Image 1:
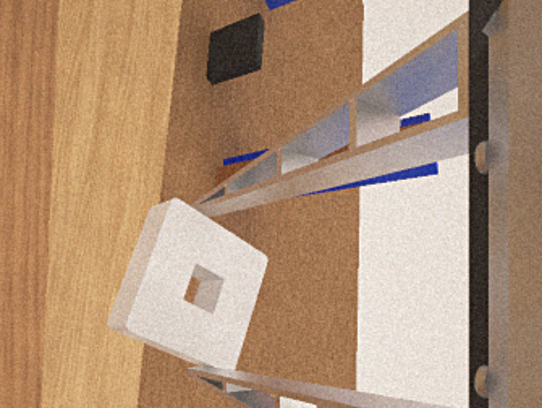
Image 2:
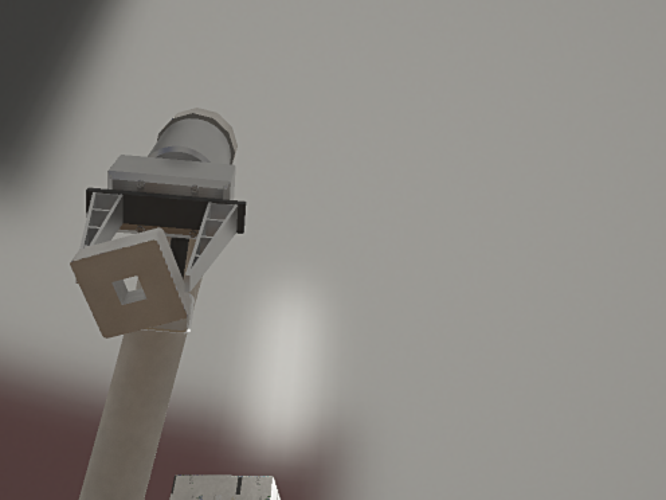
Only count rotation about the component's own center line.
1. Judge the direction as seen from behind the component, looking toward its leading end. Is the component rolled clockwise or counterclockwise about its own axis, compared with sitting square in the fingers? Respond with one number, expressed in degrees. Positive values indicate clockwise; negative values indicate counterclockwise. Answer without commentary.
21.3
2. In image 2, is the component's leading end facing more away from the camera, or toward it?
toward
